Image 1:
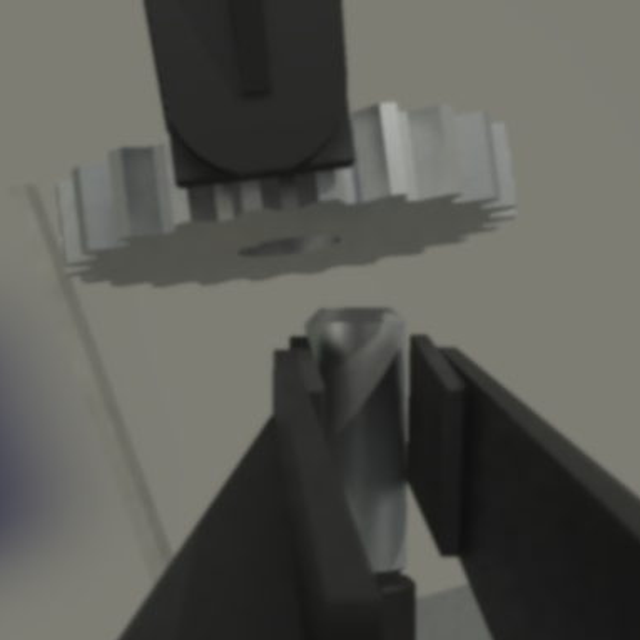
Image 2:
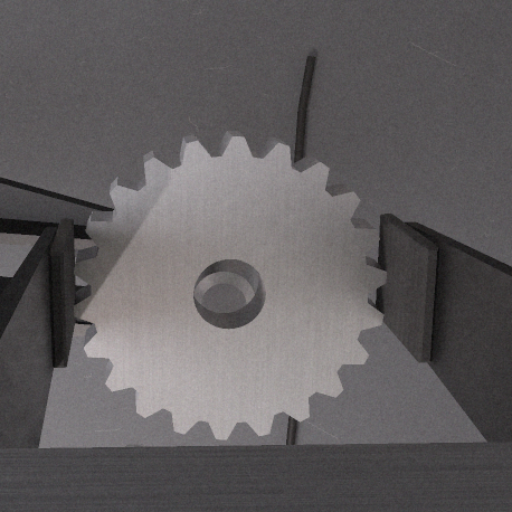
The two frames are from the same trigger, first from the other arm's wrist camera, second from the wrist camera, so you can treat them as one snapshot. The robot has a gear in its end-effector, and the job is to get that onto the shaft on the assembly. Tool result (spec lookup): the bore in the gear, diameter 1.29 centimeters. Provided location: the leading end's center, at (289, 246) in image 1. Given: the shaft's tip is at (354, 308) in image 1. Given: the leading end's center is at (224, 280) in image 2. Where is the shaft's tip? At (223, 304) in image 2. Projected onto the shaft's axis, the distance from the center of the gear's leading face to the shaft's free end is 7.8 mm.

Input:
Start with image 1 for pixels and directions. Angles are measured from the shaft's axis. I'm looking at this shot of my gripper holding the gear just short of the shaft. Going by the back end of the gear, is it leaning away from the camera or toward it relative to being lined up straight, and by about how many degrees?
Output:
Away from the camera, 5.5°
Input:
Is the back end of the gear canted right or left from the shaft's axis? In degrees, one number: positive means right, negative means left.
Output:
-6.6
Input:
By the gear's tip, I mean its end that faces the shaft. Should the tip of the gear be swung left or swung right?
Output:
It should be swung left.
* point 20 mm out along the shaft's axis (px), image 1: (353, 146)
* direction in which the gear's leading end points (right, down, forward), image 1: [0.12, 0.99, -0.05]
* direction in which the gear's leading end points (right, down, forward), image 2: [0.00, -0.25, 0.97]
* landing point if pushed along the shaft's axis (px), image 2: (224, 266)
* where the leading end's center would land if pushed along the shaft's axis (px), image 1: (289, 309)
